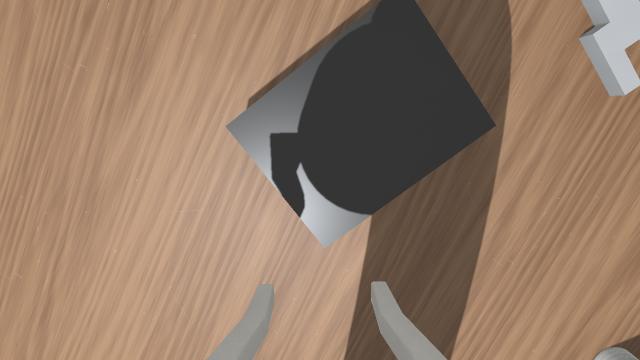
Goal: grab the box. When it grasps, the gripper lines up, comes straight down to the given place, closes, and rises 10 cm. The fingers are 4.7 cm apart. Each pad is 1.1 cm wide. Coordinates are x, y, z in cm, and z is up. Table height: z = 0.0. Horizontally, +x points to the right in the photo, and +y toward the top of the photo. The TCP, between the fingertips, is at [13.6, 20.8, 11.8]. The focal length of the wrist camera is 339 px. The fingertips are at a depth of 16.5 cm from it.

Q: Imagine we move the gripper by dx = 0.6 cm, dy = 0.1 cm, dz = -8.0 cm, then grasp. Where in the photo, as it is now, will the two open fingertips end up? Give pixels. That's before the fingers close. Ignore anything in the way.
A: [296, 234] and [362, 232]

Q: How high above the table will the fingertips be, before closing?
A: 3.8 cm

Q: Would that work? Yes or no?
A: No
